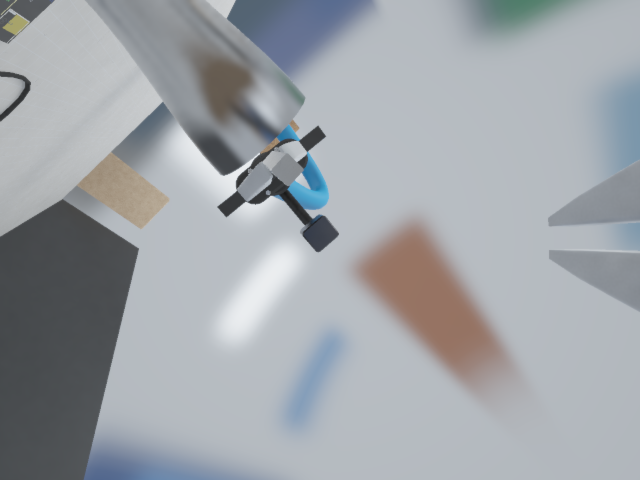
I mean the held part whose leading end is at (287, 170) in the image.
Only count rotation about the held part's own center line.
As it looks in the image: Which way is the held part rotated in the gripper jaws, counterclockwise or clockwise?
Counterclockwise

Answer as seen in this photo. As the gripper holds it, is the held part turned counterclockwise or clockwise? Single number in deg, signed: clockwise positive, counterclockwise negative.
-9

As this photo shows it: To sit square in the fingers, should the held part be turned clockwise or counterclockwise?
Clockwise

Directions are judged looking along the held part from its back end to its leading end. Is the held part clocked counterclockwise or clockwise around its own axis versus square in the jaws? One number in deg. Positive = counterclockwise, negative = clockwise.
-9
